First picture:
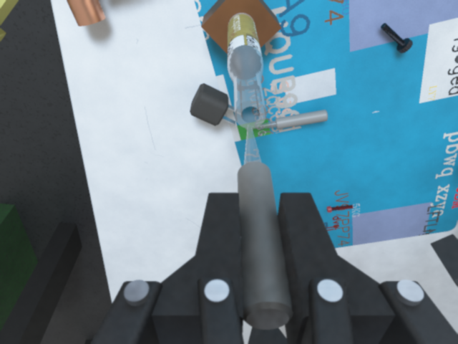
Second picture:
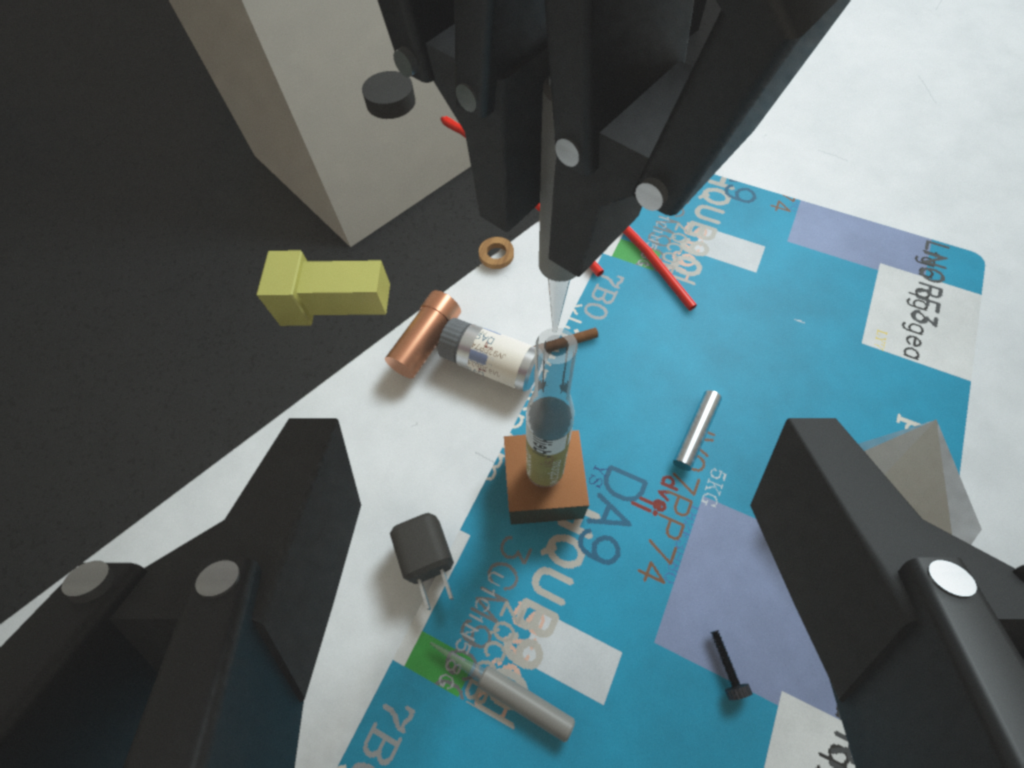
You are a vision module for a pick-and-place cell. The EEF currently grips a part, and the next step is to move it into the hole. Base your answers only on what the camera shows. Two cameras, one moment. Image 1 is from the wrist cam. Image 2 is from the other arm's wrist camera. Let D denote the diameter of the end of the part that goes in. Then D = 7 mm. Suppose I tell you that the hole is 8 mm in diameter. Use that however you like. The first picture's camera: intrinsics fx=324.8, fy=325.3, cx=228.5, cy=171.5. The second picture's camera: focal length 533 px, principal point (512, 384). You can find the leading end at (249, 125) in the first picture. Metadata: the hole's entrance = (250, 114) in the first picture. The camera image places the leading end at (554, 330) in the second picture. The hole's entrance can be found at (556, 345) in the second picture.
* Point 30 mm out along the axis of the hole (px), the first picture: (254, 156)
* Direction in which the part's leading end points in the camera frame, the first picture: [0.00, -0.63, 0.78]
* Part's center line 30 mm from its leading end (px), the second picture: (559, 268)
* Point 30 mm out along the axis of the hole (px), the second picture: (561, 289)
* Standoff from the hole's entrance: 8 mm
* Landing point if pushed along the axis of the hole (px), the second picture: (553, 344)
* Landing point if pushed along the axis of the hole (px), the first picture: (248, 115)
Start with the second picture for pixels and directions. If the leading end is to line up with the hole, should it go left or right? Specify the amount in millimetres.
Right, 1 mm
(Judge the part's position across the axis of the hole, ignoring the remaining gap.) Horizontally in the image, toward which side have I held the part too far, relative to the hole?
The left.
